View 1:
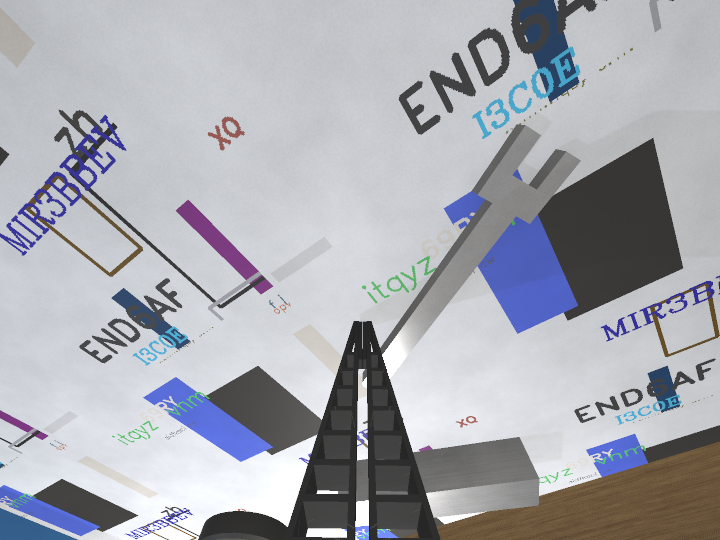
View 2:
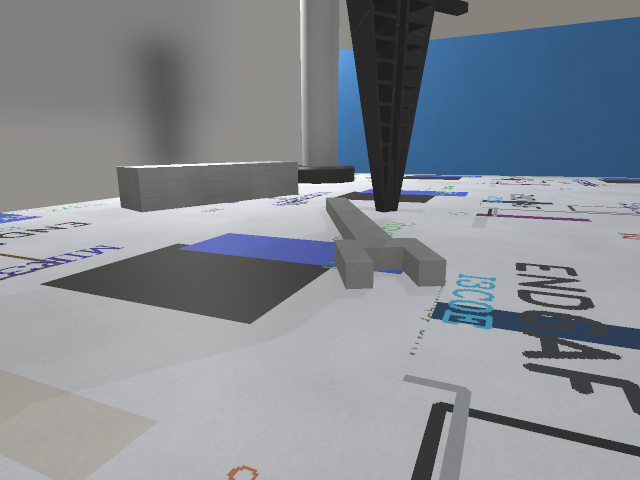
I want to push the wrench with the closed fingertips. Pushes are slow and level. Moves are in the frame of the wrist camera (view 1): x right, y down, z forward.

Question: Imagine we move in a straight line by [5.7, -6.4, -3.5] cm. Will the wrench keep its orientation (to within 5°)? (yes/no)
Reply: yes

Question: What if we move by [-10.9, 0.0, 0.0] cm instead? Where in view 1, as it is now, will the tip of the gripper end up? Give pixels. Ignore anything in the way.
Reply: [179, 325]
